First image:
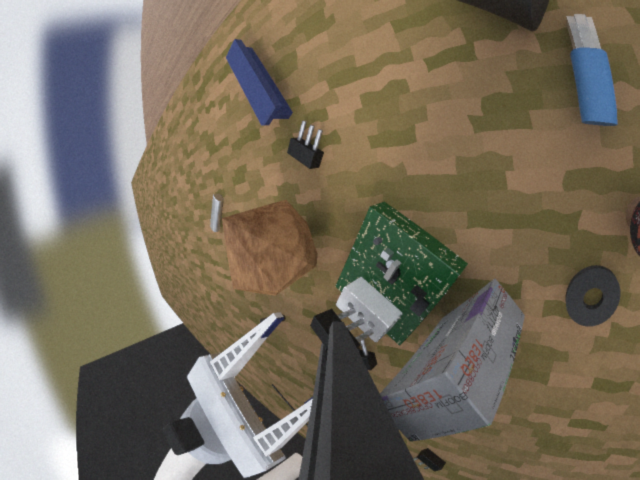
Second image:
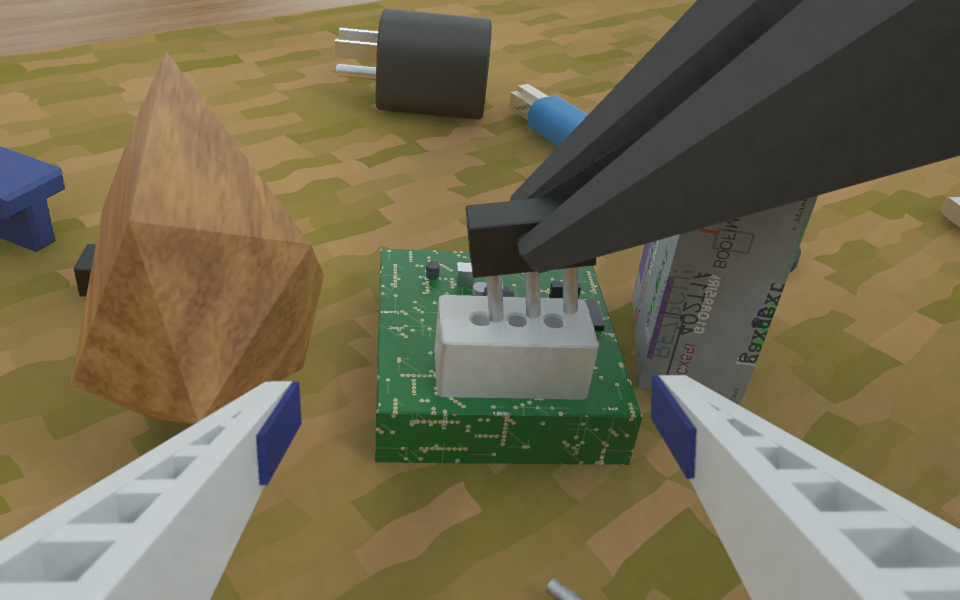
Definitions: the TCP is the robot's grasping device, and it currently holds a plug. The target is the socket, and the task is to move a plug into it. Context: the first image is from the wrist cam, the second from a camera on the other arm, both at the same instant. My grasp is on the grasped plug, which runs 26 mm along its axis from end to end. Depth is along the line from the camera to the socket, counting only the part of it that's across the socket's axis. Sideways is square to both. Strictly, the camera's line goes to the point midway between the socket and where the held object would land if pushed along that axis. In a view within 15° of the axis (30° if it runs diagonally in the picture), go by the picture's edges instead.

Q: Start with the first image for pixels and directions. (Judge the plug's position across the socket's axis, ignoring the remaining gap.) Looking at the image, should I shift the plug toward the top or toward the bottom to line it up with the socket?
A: Shift it toward the top of the image.

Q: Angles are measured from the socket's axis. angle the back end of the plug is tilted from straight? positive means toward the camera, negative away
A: -2.1°

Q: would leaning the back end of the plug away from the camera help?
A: no

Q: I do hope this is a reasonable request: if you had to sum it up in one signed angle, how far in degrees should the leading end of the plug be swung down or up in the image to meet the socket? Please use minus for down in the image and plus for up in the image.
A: +9.0°

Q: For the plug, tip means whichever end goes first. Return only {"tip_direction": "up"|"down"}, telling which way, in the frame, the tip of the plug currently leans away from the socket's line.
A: {"tip_direction": "down"}

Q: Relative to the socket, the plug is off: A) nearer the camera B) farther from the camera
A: A

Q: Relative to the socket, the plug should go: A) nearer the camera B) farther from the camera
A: B

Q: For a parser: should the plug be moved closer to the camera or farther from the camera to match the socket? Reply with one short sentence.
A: It should be moved farther from the camera.
